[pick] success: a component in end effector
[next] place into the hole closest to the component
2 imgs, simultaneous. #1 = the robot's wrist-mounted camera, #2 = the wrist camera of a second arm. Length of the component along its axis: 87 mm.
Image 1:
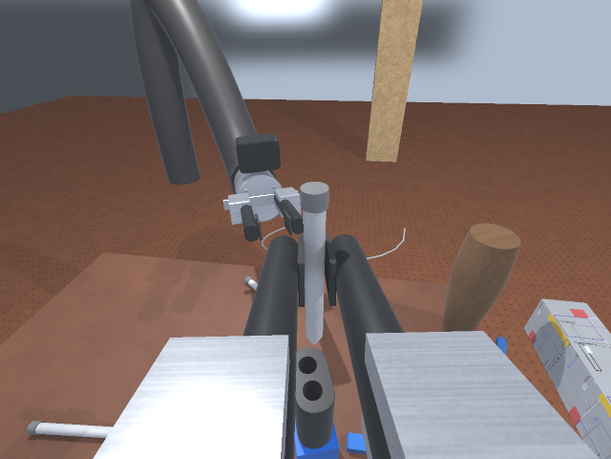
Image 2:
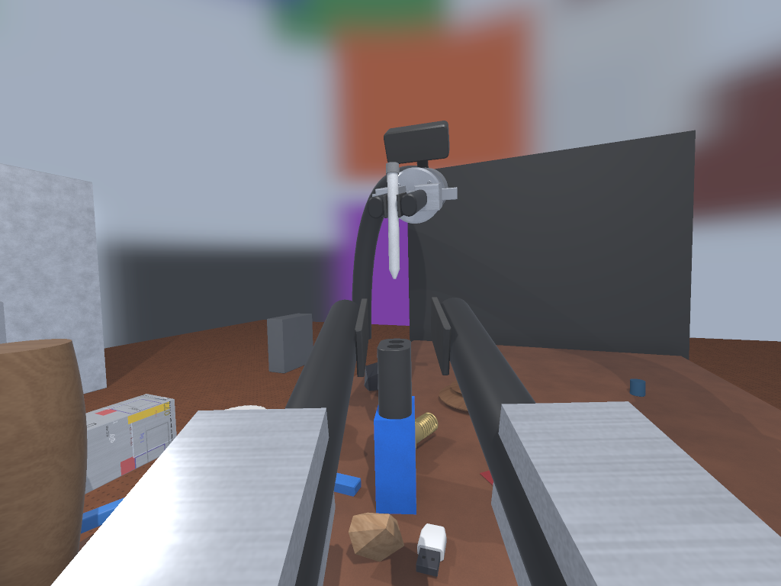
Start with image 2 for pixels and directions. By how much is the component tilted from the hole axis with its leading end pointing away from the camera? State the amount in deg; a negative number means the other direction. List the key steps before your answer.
If it were straight, the component would be seen about 89° from end-on
It's seen about 89° from end-on
Its tail end leans 89 - 89 = 0°
Answer: 0
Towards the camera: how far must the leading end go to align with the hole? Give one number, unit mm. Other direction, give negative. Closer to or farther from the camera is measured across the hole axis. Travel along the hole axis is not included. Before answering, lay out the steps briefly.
Image 2: leading end at [394, 278], hole at [396, 341]
Image 1: leading end at [314, 343], hole at [312, 390]
Let g be the gap along the axis, d the offset away from image 2's camera, and s the offset to the right in image 2
s ≈ -0.4 mm
In image 2 it looks 48.2 mm out along the axis: 0.98 g + 0.2 d = 48.2
In image 1 it looks 21.2 mm out along the axis: 0.46 g - 0.86 d - 0.22 s = 21.2
Solving: g = 48.9 mm, d = 1.6 mm
Answer: 1.6
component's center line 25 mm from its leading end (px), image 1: [314, 309]
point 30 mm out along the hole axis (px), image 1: [312, 361]
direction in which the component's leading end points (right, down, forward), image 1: [0.02, 0.83, 0.56]
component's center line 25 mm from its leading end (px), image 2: [394, 246]
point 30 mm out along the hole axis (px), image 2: [395, 303]
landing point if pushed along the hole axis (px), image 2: [395, 341]
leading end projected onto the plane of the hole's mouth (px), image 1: [314, 393]
